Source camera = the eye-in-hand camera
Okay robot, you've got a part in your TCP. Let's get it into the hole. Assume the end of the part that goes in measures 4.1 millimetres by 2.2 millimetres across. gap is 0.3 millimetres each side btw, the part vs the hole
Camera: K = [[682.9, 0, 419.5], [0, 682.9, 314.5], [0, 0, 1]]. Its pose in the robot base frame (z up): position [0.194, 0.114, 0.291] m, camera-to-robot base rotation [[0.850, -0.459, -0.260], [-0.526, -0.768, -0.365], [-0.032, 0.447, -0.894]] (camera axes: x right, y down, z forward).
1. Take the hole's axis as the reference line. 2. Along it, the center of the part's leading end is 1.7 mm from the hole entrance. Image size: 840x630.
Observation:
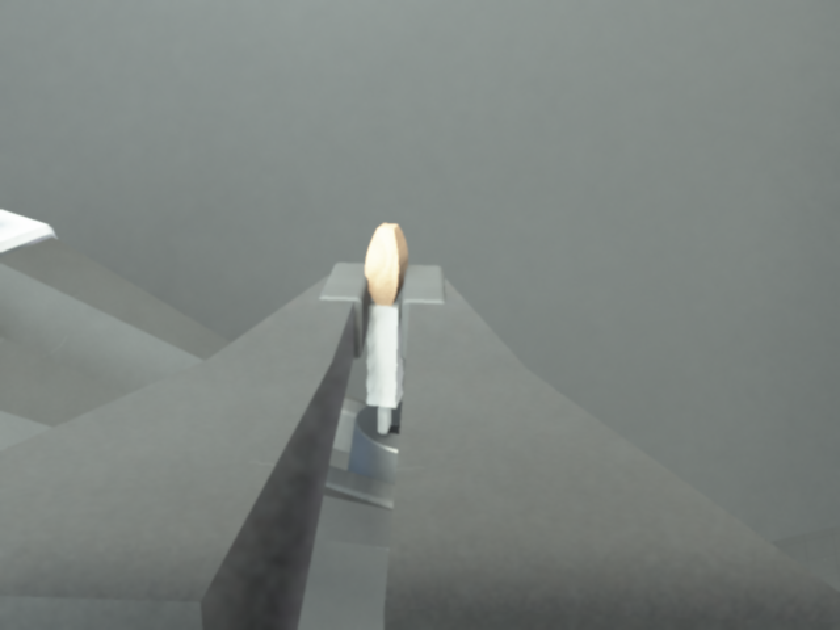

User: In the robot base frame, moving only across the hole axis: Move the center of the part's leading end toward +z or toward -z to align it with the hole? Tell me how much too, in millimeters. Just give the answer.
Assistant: -z, 5 mm
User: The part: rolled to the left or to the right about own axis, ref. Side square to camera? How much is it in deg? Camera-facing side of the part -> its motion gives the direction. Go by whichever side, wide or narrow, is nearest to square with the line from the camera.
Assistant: Hard to tell from this view: probably between 28 deg left and 8 deg right. A closer look or another angle would help.
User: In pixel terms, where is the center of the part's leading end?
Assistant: (384, 430)
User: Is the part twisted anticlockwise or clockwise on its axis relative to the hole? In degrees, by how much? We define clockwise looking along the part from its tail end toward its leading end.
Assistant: Can't tell exactly from this view: somewhere between 16 deg clockwise and 20 deg anticlockwise. I'd look again from closer, or from another side.
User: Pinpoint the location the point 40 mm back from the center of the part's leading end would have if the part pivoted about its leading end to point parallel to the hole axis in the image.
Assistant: (411, 270)
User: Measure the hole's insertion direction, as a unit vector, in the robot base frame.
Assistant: [-0.65, -0.74, 0.14]
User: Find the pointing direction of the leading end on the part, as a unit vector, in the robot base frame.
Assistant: [-0.55, -0.83, 0.14]
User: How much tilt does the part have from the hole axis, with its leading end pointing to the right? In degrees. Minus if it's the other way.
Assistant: 8
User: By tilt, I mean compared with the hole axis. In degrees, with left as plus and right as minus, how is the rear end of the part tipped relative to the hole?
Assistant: +8°
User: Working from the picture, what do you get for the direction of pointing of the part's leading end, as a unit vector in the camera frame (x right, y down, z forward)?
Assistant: [-0.03, 0.95, 0.32]
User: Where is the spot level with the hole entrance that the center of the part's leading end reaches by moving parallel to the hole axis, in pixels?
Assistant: (383, 436)
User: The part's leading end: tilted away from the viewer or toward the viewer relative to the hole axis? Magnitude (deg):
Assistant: Away, 1 deg
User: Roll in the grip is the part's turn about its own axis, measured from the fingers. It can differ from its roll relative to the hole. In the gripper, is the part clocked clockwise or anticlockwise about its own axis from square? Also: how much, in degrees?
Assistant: Hard to tell from this view: somewhere between 15 deg clockwise and 21 deg anticlockwise. A closer look or another angle would help.
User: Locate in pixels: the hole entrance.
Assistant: (394, 429)
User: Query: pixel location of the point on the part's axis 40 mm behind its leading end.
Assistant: (387, 268)
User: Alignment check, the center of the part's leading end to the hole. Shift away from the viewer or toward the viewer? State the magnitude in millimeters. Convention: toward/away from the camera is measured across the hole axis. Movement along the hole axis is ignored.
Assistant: Away, 5 mm
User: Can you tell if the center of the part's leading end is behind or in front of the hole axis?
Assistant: In front
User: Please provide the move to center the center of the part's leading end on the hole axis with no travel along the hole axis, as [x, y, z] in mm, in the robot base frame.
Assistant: [1.4, -2.1, -4.7]
